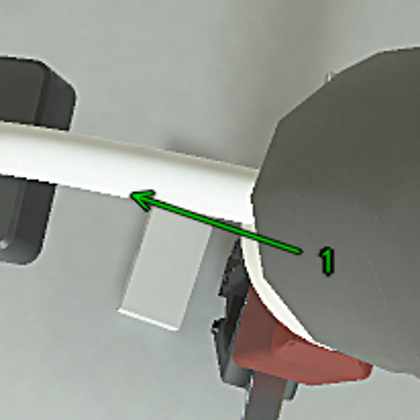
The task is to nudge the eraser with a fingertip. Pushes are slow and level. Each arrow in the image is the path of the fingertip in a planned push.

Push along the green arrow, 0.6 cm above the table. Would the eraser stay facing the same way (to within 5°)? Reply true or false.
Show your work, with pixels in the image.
The push goes from (299, 251) to (134, 195).
In the image, it goes mostly left.
The center of mass is at (171, 248).
The push's line passes above the center of mass.
Pushing left, above the center of mass, turns it counterclockwise.
Answer: false
